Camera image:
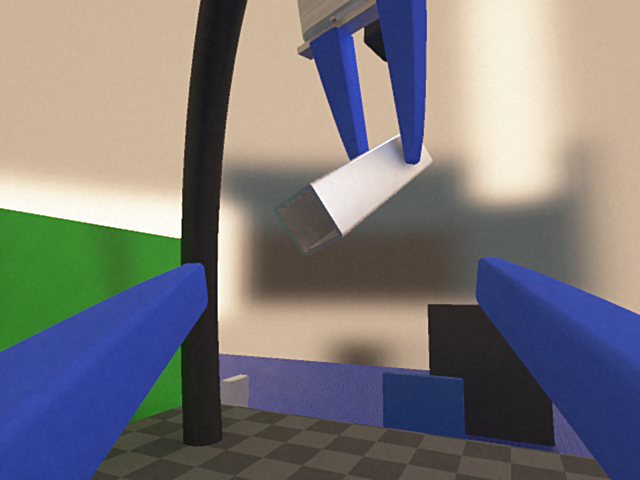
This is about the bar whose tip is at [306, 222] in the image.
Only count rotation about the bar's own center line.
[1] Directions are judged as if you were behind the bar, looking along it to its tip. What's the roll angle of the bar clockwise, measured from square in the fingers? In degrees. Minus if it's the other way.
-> 12
